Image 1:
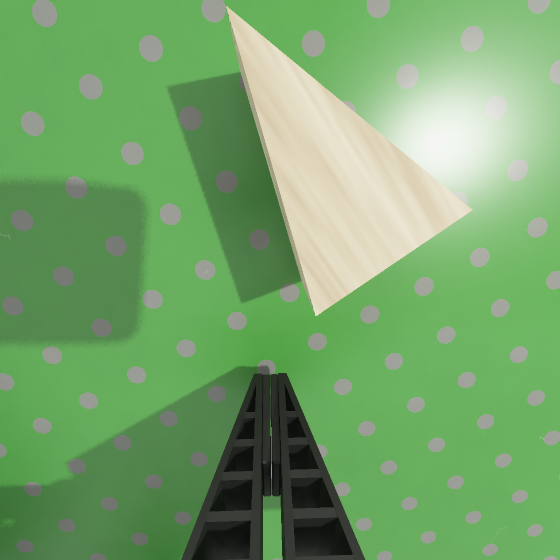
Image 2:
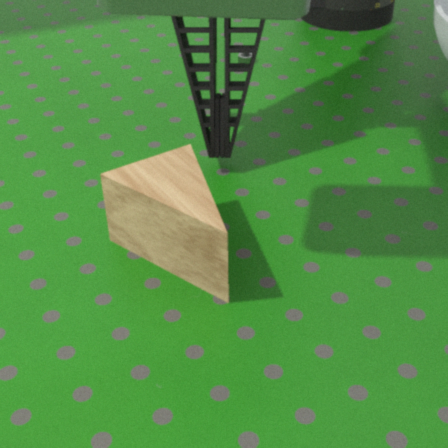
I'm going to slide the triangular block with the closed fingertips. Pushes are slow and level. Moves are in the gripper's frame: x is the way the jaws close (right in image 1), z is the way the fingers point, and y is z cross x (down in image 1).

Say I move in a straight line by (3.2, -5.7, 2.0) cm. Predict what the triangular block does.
It slides, and turns counterclockwise by about 30° (seen from above).
